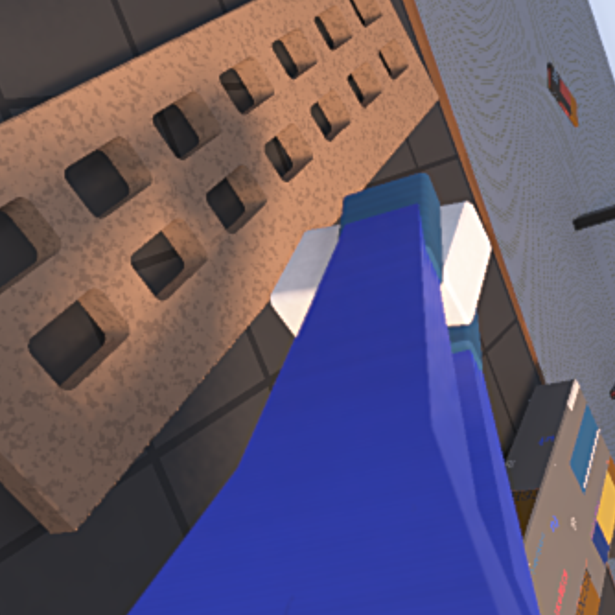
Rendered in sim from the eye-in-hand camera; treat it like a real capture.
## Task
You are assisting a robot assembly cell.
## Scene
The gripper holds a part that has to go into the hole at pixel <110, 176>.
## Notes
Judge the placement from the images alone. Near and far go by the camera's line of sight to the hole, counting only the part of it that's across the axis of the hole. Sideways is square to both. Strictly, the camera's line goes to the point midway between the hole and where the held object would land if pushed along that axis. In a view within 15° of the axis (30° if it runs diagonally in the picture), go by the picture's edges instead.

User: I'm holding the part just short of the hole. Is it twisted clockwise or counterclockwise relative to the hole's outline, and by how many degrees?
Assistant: Counterclockwise, 11 degrees.
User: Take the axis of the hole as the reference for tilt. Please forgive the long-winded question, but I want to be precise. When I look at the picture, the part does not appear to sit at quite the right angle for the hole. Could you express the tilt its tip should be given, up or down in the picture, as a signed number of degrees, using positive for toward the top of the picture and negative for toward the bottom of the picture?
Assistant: -8°
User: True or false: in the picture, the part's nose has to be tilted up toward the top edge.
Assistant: False
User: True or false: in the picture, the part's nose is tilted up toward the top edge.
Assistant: True
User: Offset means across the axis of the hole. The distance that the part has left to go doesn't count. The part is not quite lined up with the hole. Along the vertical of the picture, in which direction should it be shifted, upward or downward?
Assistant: Upward
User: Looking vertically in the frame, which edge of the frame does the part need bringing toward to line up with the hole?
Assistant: The top edge
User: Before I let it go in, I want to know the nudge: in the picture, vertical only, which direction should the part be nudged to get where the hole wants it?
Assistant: Up
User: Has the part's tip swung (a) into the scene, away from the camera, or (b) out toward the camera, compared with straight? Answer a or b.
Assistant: b
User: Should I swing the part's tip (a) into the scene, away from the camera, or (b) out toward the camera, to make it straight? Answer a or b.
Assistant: a
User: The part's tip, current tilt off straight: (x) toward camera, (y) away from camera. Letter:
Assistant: x
